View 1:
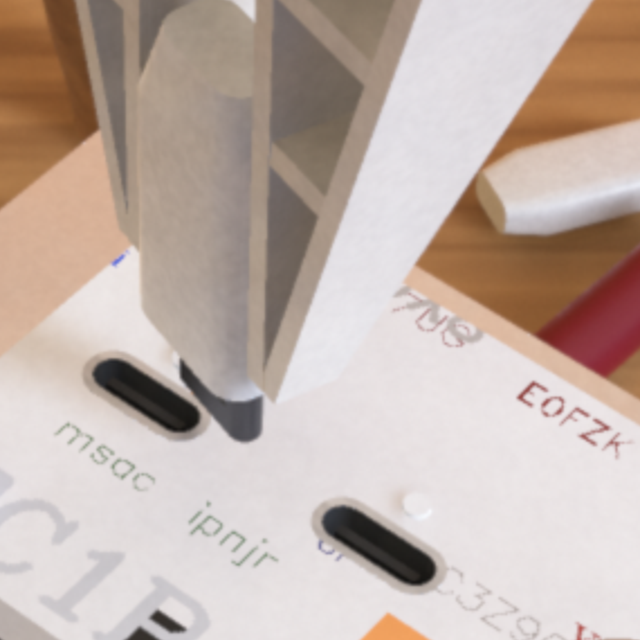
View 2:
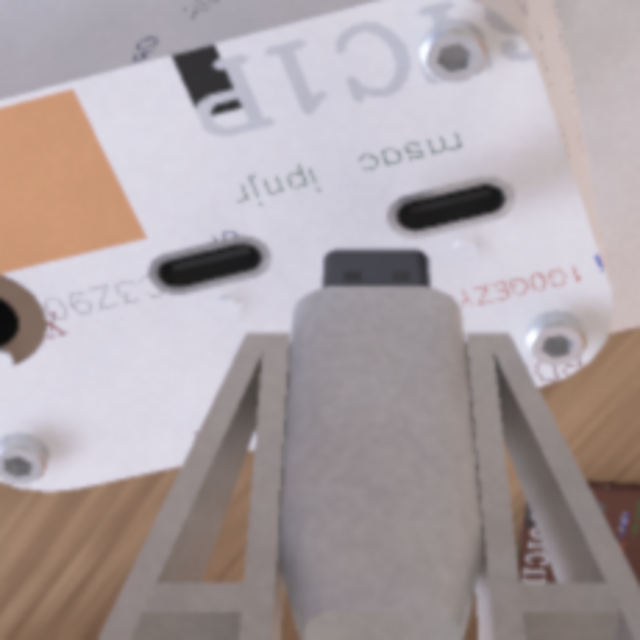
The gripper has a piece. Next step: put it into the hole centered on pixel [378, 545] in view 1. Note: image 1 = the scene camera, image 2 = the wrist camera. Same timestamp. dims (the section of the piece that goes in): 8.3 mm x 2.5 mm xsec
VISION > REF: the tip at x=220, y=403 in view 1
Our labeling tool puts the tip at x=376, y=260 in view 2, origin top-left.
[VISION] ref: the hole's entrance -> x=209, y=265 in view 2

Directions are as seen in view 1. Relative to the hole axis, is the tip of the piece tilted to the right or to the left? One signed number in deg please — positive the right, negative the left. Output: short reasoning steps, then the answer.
Tip at x=220, y=403
30 mm back along its center line: x=226, y=84
If it were straight, that would be at x=248, y=80
The difference has a component of 21.9 px to the left
At about 16.27 px/mm, that's 21.9 / 16.27 = 1.3 mm
Its rear end leans asin(1.3 / 30) = 2° that way, so its tip points to the right
Answer: 2

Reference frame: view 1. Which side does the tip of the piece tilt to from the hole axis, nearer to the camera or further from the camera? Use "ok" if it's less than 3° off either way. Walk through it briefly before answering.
If it were straight, the piece would be seen about 41° from end-on
It's seen about 41° from end-on
Its rear end leans 41 - 41 = 0°
Answer: ok

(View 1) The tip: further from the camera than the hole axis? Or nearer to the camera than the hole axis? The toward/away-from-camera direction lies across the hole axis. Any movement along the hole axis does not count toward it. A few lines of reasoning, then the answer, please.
View 1: tip at x=220, y=403, hole at x=378, y=545
View 2: tip at x=376, y=260, hole at x=209, y=265
Let g be the gap along the axis, d the offset away from view 1's camera, and s the offset to the right in view 1
s ≈ -11.8 mm
In view 1 it looks 7.9 mm out along the axis: 0.63 g + 0.77 d + 0.03 s = 7.9
In view 2 it looks 12.7 mm across the axis (right is positive): 0.86 d - 0.51 s = 12.7
Solving: g = 3.6 mm, d = 7.8 mm
Answer: further

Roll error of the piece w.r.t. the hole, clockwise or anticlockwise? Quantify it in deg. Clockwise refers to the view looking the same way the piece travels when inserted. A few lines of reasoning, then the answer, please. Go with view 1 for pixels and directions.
Across its tip, its midline runs from x=205, y=411 to x=235, y=395
Matched to the hole, that would run from x=209, y=414 to x=231, y=392
So it's rolled about 18° clockwise
Answer: clockwise, 18°

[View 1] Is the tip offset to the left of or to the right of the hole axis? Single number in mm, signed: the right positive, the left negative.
-11.8
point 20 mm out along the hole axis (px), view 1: x=408, y=345
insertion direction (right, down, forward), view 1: [-0.05, 0.67, 0.74]
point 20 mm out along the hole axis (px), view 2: x=180, y=468
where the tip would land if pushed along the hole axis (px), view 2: x=376, y=227
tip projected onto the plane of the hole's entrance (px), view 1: x=217, y=438
